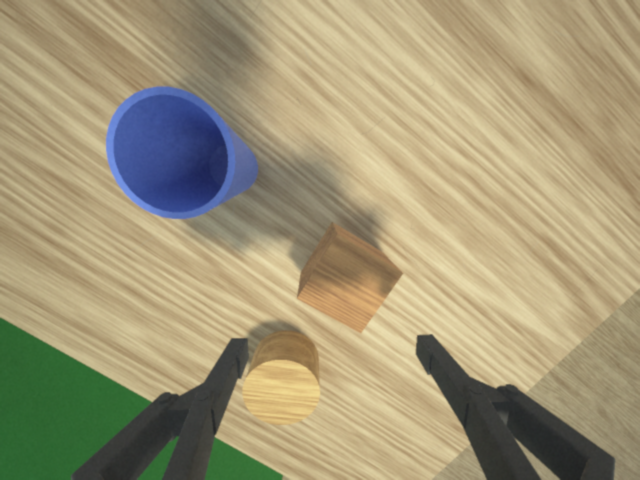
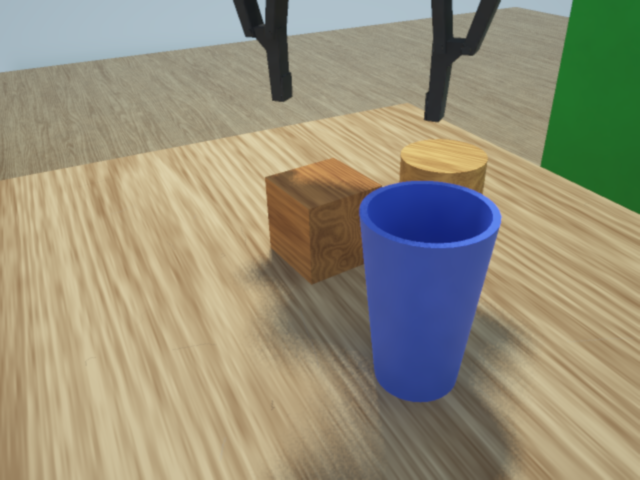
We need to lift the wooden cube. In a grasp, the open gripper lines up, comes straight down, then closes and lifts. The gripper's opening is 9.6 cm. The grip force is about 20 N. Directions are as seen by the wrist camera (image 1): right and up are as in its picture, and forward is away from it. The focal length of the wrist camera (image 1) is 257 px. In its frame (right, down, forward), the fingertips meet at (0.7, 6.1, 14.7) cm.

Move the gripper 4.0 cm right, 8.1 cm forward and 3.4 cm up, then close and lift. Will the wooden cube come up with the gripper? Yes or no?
No

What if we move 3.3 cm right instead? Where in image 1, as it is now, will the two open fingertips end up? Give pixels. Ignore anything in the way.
(306, 347) and (472, 344)

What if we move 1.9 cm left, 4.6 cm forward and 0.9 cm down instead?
(240, 333) and (368, 331)
